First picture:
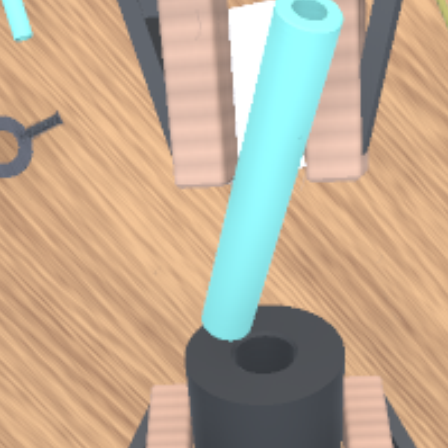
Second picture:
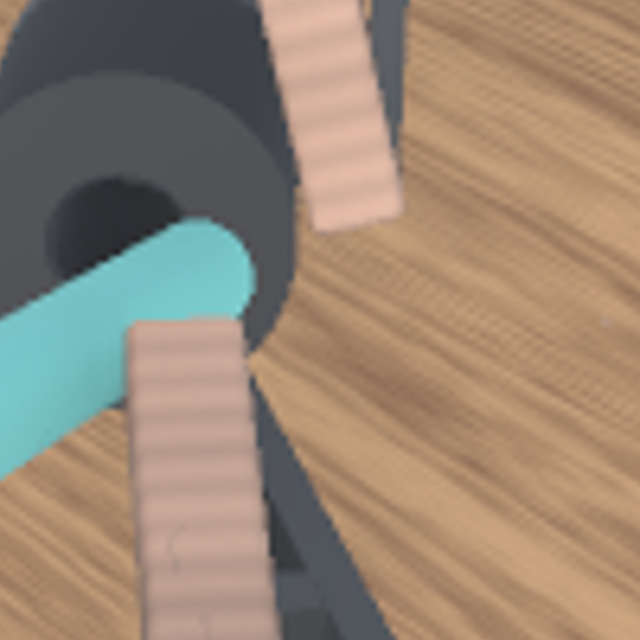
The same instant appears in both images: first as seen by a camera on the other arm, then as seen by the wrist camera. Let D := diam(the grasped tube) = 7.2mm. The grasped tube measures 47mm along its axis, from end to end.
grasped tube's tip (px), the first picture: (226, 320)
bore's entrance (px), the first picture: (264, 351)
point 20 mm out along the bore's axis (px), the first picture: (259, 228)
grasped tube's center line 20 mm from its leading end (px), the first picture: (255, 214)
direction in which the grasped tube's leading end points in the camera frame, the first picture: [-0.18, 0.55, 0.82]
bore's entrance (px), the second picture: (119, 246)
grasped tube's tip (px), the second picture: (198, 276)
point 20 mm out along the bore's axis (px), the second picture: (95, 362)
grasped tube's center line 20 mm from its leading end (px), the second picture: (87, 344)
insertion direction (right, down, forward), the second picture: [0.11, -0.45, 0.89]
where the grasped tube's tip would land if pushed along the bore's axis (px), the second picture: (201, 251)
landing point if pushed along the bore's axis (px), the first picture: (228, 346)

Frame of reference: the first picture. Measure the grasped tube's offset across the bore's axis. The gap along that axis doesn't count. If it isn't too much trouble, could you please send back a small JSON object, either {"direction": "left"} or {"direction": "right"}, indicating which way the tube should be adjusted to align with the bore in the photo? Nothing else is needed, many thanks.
{"direction": "right"}

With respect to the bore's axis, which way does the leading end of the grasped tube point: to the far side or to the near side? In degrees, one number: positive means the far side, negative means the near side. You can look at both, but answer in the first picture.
13

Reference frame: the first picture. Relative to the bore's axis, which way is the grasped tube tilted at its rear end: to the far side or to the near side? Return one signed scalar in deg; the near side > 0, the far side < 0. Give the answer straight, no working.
13

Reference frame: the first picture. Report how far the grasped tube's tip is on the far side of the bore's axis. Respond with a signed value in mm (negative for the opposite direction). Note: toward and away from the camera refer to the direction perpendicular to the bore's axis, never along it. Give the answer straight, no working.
2

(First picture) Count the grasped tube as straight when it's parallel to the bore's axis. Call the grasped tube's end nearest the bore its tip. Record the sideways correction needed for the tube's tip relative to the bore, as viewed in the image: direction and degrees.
Right, 13°

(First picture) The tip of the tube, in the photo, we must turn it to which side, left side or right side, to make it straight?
right
